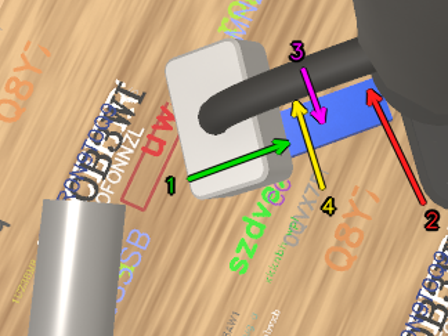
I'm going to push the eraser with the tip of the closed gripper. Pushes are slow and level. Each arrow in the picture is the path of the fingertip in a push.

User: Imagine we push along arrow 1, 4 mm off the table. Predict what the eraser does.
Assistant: It slides along with almost no turn.
